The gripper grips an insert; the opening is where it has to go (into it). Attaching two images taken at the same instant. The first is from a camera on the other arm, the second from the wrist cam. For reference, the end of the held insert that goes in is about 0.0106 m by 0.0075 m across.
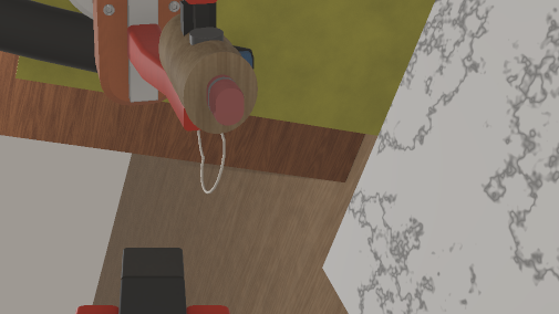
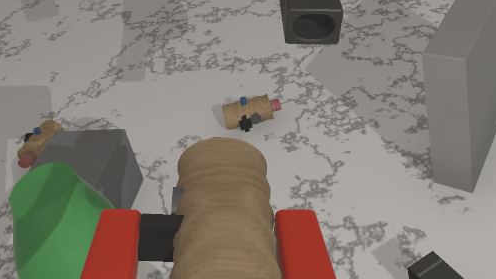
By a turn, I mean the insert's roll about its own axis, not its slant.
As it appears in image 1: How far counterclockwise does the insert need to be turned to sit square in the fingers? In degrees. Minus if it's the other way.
-2.8
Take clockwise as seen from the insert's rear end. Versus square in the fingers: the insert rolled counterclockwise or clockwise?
Clockwise
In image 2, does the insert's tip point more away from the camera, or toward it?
Away
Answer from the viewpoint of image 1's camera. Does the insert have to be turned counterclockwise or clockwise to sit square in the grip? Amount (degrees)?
Clockwise, 2.8 degrees
